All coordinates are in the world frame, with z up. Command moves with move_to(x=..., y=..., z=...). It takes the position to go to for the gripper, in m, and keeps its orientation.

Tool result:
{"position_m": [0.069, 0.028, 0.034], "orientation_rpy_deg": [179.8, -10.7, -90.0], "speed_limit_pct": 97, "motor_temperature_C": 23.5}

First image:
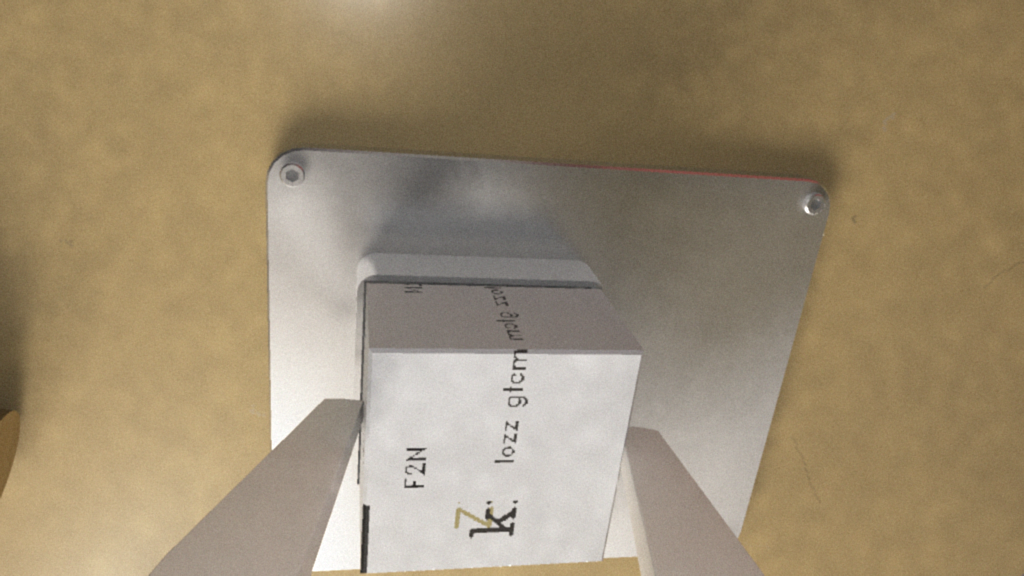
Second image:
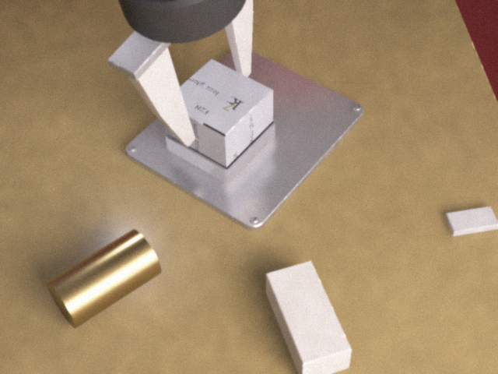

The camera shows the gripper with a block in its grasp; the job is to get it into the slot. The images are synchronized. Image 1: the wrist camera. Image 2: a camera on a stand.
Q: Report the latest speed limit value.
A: 97%
